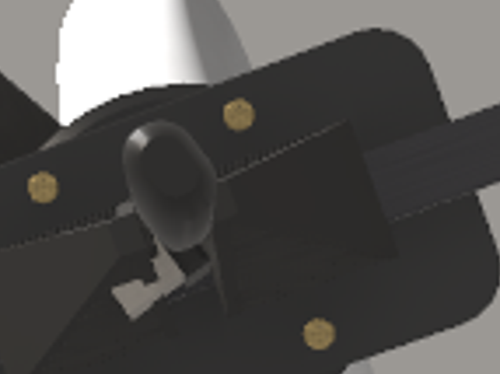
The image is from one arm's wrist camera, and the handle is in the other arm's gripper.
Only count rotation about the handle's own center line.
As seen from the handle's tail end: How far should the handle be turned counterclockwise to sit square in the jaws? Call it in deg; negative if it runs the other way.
17
